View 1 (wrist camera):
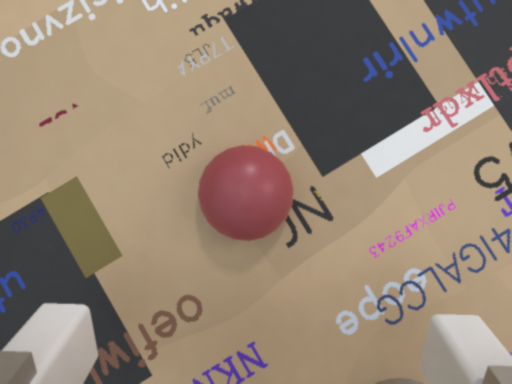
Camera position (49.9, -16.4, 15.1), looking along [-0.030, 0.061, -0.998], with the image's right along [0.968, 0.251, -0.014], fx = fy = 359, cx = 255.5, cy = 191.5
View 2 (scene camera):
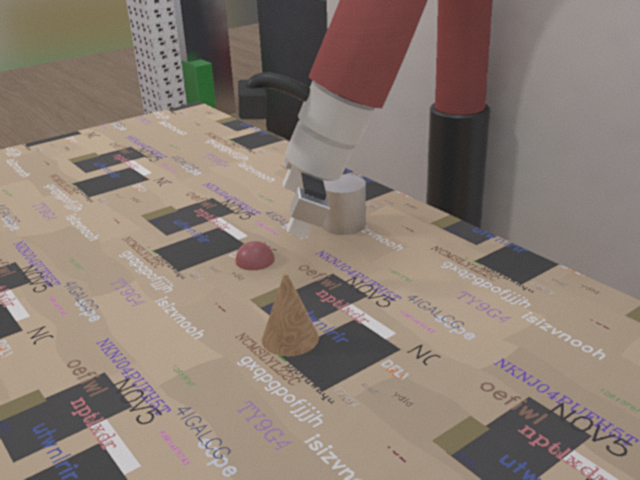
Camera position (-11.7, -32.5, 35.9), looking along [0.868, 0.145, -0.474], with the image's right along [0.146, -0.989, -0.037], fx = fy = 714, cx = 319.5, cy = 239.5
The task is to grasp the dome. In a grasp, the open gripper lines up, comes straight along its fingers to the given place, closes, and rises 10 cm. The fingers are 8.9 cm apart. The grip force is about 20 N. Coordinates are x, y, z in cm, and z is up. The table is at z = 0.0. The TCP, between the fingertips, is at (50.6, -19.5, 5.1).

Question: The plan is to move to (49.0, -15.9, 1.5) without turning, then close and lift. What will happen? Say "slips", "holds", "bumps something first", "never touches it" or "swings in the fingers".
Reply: slips

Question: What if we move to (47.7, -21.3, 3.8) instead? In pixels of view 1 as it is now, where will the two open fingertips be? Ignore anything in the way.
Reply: (8, 349) and (296, 358)

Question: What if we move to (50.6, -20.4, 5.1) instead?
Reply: (87, 361) and (415, 371)
